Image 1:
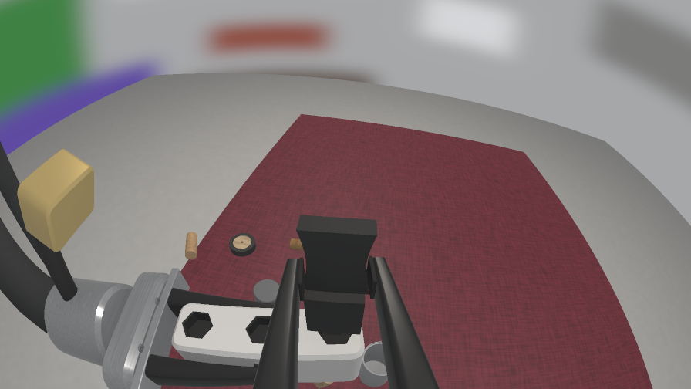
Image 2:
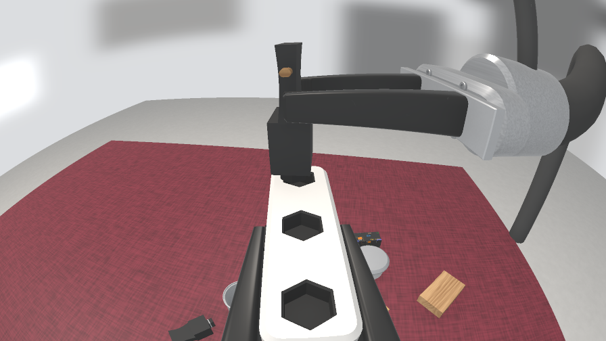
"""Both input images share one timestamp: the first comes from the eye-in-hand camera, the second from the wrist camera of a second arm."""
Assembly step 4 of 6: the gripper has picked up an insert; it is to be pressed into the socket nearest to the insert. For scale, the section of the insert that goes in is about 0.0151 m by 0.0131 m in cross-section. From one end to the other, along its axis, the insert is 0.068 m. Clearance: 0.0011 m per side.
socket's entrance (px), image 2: [298, 177]
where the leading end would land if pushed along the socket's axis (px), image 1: [335, 325]
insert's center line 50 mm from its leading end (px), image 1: [336, 259]
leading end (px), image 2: [293, 176]

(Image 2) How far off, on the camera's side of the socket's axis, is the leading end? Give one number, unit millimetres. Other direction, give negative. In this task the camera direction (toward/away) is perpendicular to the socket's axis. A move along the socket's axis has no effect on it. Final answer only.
0
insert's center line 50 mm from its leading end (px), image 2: [290, 81]
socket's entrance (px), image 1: [335, 330]

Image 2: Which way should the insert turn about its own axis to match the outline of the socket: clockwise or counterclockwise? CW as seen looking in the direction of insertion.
counterclockwise
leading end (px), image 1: [335, 324]
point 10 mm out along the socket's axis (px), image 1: [336, 320]
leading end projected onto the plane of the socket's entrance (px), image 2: [293, 177]
